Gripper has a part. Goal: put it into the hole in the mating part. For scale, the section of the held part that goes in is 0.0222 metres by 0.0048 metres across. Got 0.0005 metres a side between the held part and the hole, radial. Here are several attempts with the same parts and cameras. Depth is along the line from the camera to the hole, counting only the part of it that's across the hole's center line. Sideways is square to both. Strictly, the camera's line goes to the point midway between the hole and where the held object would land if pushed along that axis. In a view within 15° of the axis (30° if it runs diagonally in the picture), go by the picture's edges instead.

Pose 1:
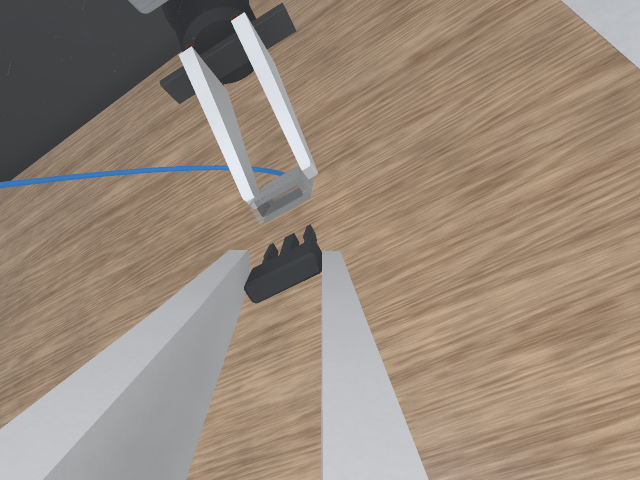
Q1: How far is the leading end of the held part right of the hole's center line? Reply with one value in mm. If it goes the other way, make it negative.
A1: +8
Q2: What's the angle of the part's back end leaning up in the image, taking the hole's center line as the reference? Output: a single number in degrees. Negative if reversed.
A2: 0
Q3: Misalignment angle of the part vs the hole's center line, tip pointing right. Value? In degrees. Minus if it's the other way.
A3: 0
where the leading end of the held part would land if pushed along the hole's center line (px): (296,221)
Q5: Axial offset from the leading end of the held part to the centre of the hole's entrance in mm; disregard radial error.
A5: Hard to tell from nearly end-on: about 18 to 38 mm. A look from the side would settle it.

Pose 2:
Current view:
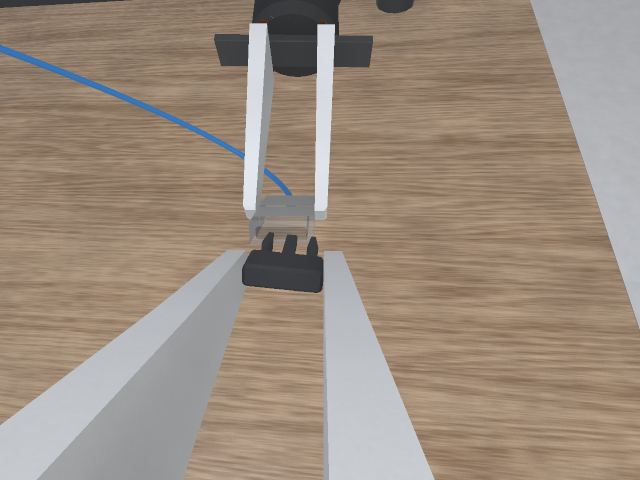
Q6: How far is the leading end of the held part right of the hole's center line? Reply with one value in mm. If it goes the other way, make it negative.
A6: +5
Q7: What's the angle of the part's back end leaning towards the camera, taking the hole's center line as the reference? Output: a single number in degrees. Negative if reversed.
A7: +1
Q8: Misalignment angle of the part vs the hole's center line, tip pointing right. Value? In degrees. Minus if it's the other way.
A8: 0
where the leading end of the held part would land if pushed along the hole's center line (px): (293,232)
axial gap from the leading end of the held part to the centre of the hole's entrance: 11 mm

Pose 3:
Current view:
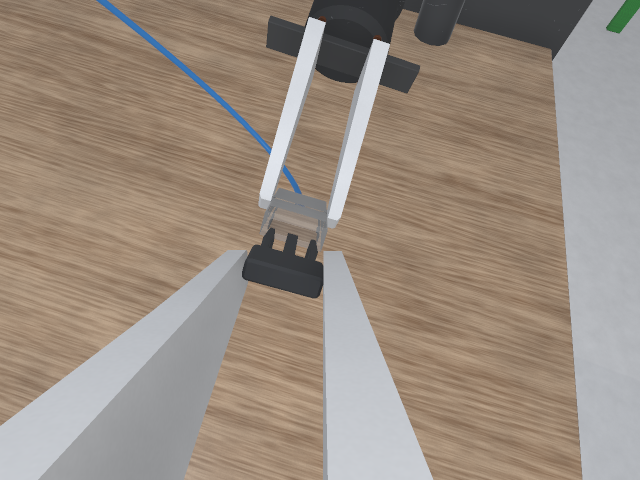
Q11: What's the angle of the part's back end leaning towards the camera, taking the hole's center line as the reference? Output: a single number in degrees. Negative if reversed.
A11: 0
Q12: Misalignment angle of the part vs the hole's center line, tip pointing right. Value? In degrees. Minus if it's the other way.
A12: 0
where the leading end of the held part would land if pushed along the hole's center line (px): (293,231)
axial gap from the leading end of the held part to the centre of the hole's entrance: 11 mm

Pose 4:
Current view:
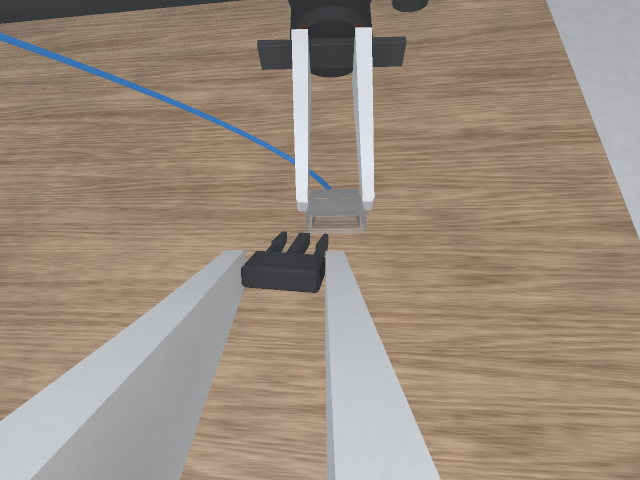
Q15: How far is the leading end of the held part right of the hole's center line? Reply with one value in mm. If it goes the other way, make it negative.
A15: -14
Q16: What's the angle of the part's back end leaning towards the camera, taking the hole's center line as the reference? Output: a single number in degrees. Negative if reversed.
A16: -2
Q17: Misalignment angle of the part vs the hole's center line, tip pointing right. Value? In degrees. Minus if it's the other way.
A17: +8
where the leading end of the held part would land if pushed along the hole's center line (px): (308,220)
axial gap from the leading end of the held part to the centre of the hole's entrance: 28 mm

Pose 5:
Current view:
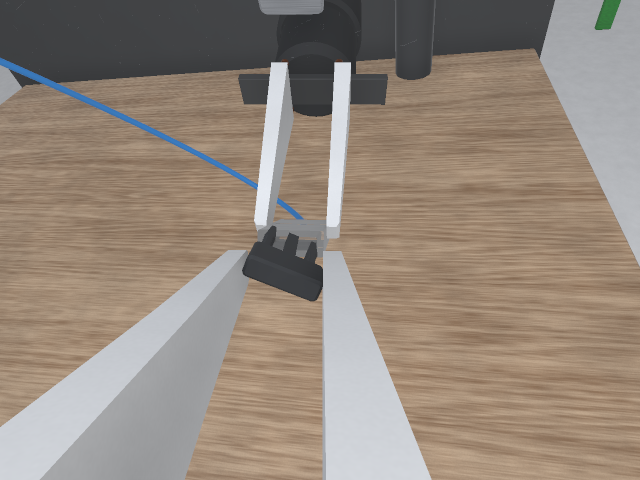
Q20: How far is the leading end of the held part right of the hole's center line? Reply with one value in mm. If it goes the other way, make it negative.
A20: +1
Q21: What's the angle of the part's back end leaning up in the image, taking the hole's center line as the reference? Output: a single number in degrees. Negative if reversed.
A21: -10
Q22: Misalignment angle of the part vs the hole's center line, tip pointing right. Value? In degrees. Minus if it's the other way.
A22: -4
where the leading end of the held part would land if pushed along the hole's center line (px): (293,237)
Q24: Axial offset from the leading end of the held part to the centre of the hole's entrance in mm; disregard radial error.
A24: Hard to tell from nearly end-on: about 0 to 14 mm. A look from the side would settle it.

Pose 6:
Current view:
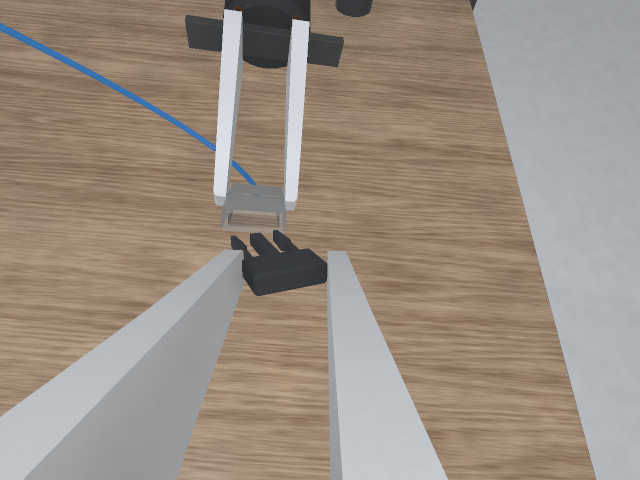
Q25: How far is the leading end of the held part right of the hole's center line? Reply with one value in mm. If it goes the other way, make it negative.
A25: +1
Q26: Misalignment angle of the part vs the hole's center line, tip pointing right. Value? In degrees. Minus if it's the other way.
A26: -18
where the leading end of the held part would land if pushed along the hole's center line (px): (256,224)
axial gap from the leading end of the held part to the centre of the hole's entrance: 20 mm

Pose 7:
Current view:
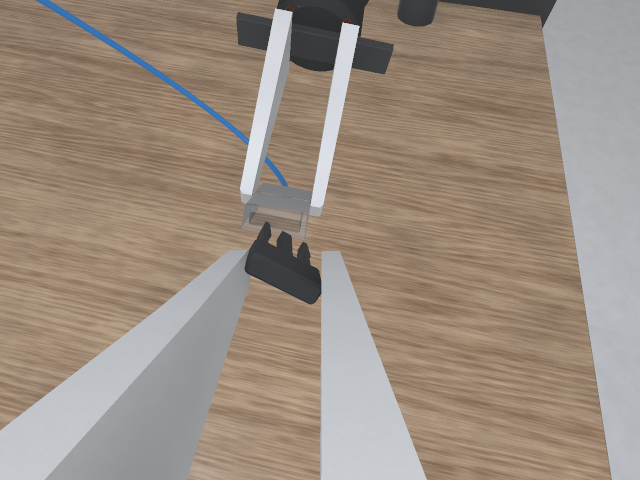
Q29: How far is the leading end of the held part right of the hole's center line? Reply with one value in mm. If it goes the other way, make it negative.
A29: +6
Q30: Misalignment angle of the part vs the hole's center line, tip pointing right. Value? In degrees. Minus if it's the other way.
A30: -6
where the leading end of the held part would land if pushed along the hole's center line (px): (286,228)
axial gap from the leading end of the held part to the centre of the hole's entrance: 12 mm
